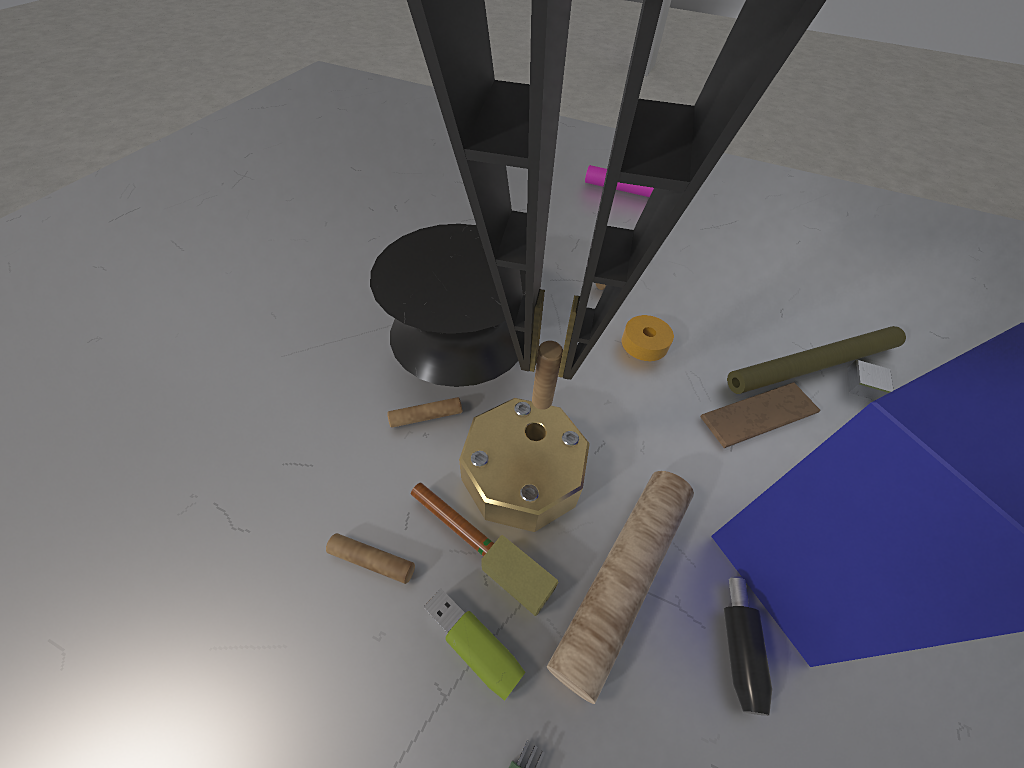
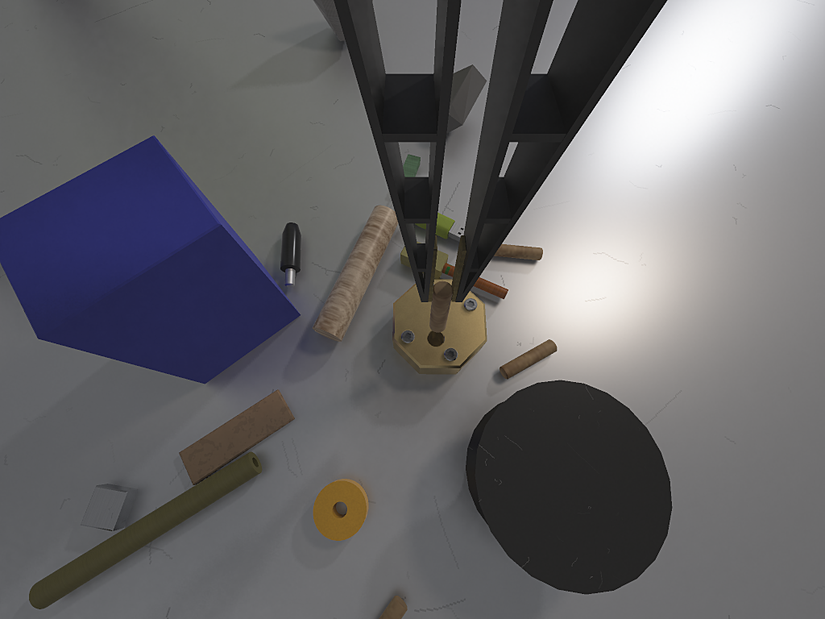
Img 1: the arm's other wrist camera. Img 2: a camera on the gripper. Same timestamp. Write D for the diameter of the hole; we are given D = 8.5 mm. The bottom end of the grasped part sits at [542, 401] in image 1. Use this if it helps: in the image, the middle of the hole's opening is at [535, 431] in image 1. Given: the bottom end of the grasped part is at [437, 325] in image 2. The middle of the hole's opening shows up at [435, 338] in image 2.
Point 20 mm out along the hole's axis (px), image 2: [438, 326]

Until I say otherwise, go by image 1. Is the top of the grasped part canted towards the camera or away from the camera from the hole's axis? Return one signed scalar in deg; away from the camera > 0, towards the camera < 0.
-7

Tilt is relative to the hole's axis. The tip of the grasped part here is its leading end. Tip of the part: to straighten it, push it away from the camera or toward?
Toward
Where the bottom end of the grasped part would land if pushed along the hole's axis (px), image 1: [537, 432]
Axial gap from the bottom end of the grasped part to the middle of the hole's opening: 21.9 mm
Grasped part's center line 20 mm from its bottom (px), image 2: [440, 304]
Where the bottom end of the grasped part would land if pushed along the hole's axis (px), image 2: [434, 338]
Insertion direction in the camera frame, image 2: [0.00, 0.33, 0.94]
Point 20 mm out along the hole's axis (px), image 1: [540, 403]

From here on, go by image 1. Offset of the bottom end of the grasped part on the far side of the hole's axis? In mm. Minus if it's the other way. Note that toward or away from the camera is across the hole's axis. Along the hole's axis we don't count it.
-0.2

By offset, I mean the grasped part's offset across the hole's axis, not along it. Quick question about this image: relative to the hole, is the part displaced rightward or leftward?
It's displaced rightward.

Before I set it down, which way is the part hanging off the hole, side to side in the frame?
Right

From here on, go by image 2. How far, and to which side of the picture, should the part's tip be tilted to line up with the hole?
2° to the left

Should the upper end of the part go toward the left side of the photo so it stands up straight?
No
